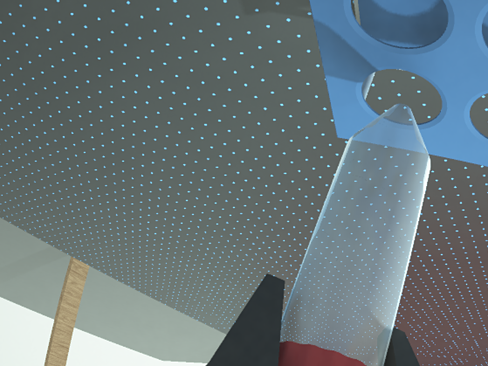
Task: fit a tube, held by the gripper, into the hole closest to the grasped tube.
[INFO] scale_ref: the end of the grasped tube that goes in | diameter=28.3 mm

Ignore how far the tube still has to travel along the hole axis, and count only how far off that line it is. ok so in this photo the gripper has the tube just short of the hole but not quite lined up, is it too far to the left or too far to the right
too far to the right

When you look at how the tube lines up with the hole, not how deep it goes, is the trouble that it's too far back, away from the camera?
No

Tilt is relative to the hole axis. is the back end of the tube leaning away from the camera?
no

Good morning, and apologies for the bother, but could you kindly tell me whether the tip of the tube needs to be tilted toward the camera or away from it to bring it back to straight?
Toward

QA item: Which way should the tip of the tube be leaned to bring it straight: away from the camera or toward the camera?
The tip should be leaned 10.2° toward the camera.
